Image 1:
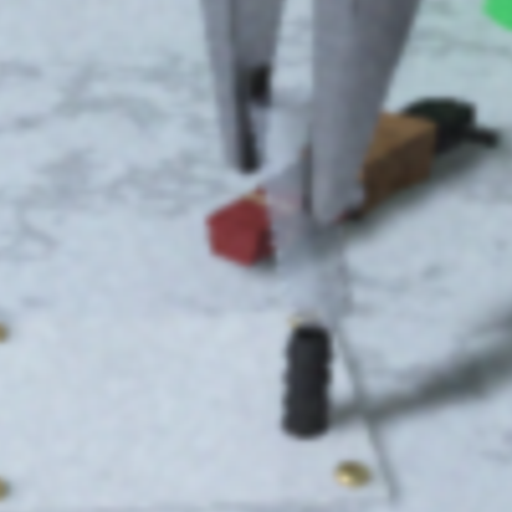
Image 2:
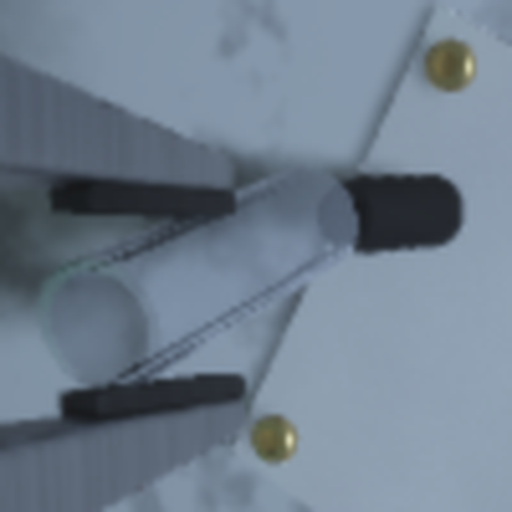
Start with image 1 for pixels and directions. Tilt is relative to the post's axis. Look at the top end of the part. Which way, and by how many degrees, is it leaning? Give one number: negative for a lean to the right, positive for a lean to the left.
+12°

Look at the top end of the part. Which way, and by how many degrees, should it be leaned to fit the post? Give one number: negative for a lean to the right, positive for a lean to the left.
-12°

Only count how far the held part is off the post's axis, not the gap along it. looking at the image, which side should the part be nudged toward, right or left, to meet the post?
left

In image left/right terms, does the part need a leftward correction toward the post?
Yes

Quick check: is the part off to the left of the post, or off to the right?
It's off to the right.

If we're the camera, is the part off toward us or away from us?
away from us

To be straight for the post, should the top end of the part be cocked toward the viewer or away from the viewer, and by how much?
Toward the viewer, 4°
